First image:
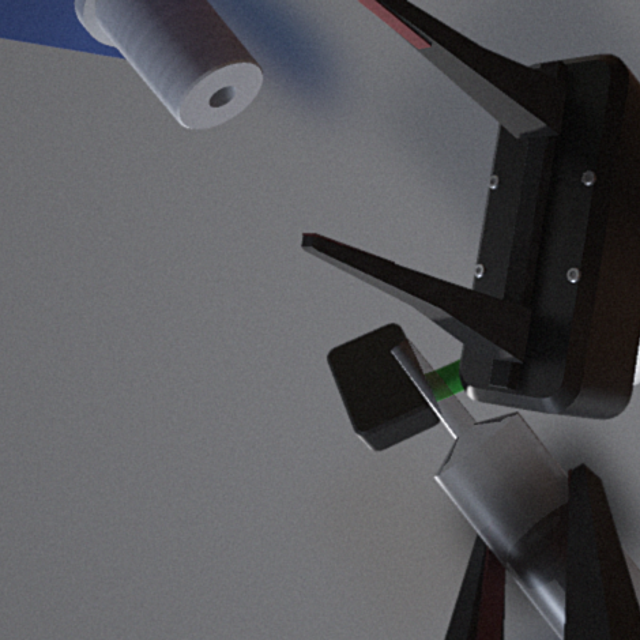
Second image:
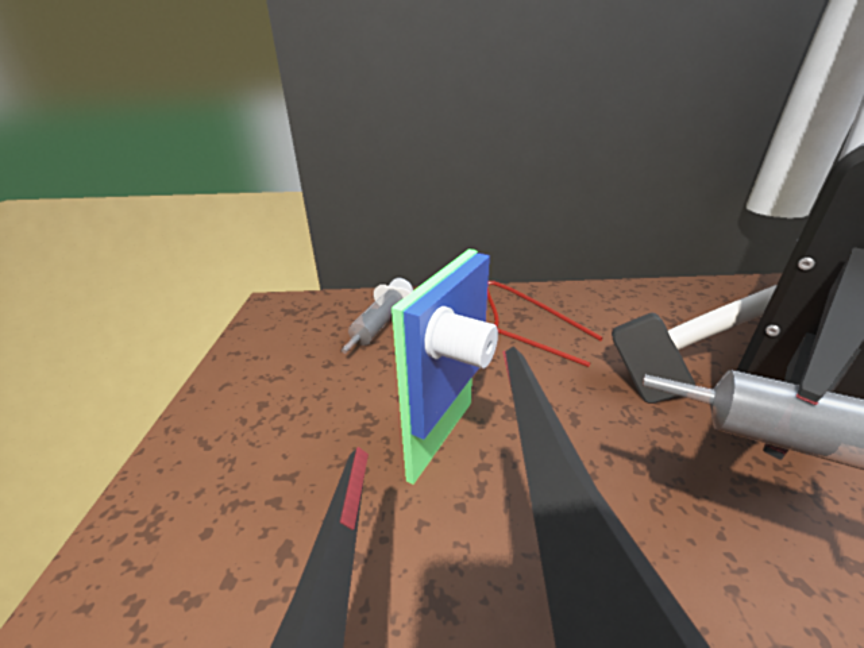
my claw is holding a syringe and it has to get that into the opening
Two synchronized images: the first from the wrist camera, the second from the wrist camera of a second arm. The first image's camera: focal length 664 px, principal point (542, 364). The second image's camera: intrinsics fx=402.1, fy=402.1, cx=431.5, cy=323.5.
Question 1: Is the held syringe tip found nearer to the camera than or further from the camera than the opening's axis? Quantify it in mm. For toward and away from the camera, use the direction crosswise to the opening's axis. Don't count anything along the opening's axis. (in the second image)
2 mm further
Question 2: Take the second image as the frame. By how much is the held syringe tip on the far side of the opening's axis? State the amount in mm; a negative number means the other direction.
2
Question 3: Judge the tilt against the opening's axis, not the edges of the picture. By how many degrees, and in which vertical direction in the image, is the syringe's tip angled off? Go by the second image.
2° down
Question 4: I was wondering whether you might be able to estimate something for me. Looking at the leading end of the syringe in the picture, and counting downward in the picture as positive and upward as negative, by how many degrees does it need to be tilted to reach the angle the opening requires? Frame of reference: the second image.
-2°
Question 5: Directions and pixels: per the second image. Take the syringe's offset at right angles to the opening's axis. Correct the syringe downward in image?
Yes
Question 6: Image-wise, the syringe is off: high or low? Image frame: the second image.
High
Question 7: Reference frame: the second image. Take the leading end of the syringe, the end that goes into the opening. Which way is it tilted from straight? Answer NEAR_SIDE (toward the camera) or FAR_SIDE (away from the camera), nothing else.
NEAR_SIDE
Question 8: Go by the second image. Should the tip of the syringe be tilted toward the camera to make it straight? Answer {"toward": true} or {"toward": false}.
{"toward": false}
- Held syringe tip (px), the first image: (400, 345)
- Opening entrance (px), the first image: (222, 97)
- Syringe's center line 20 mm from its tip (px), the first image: (467, 432)
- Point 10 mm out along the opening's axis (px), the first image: (259, 142)
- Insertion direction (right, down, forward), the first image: [-0.62, -0.78, -0.09]
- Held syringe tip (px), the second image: (643, 380)
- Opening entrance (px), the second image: (489, 347)
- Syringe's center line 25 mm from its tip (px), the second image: (731, 402)
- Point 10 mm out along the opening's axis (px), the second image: (513, 354)
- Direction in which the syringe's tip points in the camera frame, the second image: [-0.89, -0.22, 0.39]
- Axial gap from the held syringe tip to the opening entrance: 54 mm
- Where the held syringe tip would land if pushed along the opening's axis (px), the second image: (493, 338)
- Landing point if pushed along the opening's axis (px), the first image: (200, 102)
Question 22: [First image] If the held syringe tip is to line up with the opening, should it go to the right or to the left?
Right
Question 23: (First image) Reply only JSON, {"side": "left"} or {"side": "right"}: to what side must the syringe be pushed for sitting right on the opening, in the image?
{"side": "right"}
